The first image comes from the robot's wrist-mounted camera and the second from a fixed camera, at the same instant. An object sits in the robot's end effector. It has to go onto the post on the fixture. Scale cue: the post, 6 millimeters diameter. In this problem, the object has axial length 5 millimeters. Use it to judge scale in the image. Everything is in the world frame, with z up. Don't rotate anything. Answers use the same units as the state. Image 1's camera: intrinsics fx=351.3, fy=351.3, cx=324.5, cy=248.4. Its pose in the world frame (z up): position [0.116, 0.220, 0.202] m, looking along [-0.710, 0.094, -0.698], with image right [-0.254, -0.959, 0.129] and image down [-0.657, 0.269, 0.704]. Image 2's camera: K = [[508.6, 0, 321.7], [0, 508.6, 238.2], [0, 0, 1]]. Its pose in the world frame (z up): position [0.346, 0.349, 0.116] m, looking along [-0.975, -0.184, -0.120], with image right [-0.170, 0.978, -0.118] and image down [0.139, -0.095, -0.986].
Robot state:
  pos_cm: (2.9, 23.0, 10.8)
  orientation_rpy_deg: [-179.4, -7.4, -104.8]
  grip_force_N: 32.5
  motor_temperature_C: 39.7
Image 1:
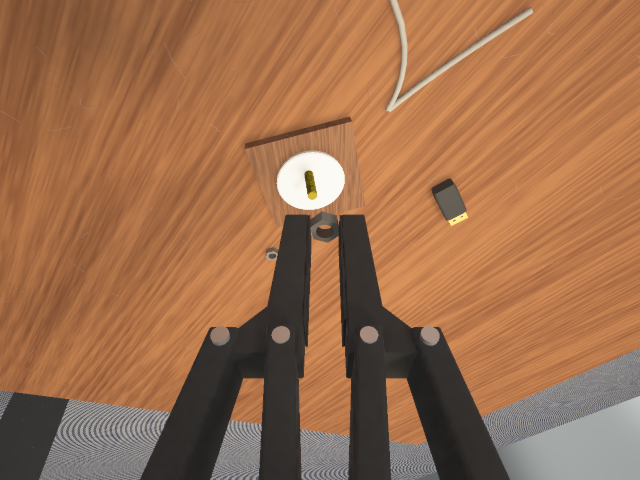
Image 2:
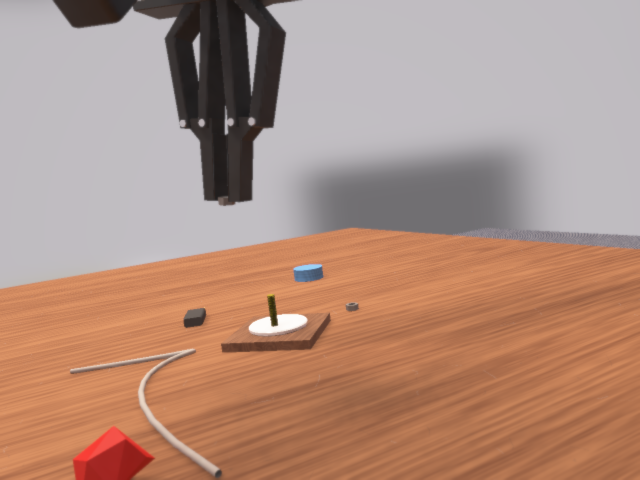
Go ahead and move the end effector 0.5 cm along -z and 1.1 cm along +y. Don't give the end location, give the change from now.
(0.0, 1.1, -0.5)

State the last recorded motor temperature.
39.7 C
